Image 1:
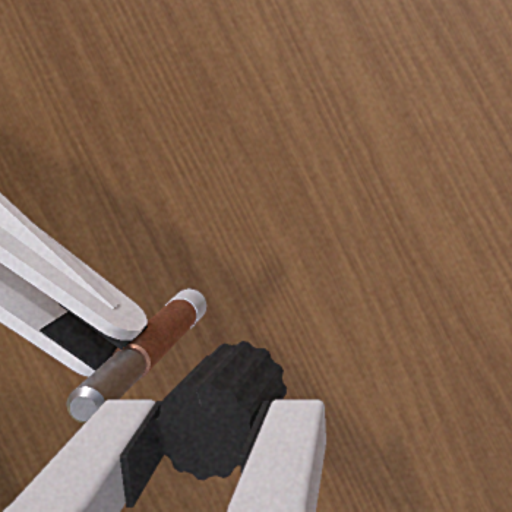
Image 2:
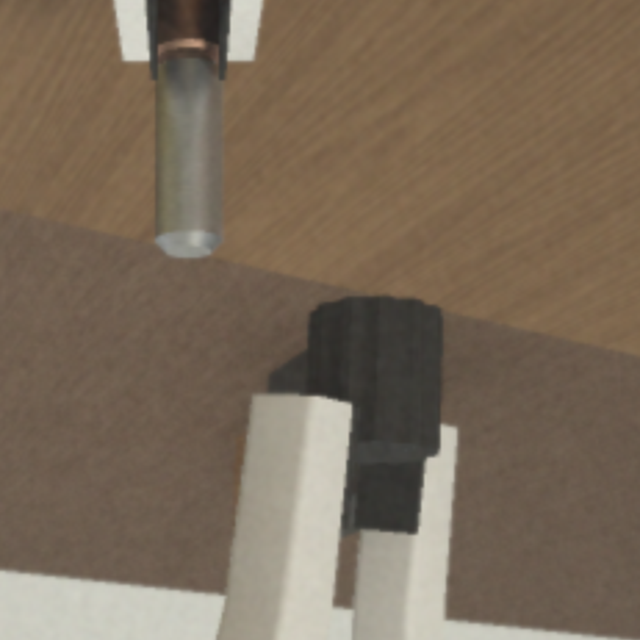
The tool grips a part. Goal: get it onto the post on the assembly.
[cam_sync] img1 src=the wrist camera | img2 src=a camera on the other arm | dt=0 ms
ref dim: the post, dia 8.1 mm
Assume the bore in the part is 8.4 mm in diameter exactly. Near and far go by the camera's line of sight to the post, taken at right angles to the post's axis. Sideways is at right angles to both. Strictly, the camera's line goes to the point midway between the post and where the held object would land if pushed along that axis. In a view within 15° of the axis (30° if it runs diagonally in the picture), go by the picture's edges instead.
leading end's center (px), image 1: (242, 384)
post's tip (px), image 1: (83, 408)
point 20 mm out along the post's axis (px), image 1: (28, 461)
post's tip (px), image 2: (188, 251)
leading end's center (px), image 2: (375, 314)
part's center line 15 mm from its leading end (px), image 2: (372, 423)
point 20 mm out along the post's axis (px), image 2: (189, 420)
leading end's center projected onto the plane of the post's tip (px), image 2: (375, 296)
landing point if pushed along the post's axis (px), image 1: (245, 379)
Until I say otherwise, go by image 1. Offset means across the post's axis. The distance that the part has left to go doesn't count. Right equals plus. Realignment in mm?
-21 mm
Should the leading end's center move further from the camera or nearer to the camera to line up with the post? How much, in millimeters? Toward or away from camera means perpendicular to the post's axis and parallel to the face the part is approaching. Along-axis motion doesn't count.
further, 27 mm
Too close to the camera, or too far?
Too close.
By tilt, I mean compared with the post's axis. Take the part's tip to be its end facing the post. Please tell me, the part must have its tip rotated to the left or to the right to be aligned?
To the left.
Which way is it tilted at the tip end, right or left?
right
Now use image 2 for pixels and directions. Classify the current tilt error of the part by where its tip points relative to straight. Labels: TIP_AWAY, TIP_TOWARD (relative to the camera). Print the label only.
TIP_AWAY
